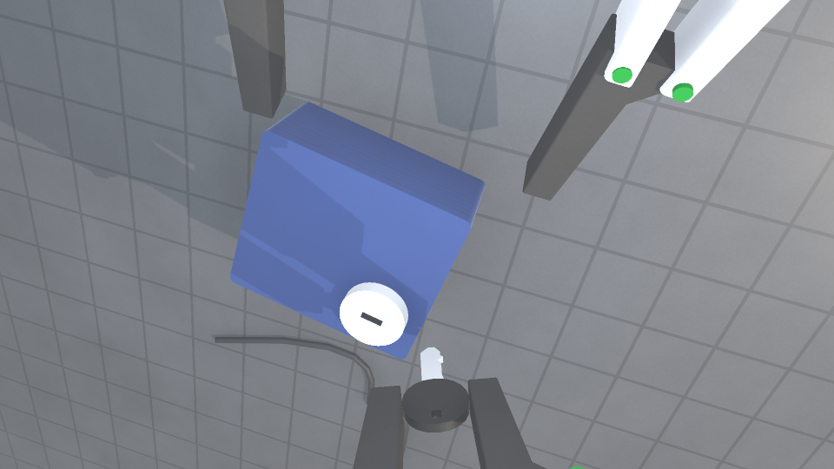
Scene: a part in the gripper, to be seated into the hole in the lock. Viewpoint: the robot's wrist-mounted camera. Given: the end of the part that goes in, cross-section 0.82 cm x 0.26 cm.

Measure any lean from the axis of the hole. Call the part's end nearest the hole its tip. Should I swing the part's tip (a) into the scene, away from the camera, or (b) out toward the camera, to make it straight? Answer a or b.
b

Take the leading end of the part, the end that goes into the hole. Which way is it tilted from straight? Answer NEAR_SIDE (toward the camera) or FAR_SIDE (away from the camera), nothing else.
FAR_SIDE

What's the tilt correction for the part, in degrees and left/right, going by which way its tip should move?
13° right

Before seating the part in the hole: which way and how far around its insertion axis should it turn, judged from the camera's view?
clockwise 26°

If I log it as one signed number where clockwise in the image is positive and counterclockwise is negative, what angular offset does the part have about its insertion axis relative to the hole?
-26°

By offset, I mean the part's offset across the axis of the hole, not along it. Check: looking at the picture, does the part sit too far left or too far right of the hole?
Too far right

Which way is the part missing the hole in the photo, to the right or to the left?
It's missing it to the right.

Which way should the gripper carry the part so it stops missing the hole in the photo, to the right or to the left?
It should carry it to the left.

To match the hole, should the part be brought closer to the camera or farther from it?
Closer
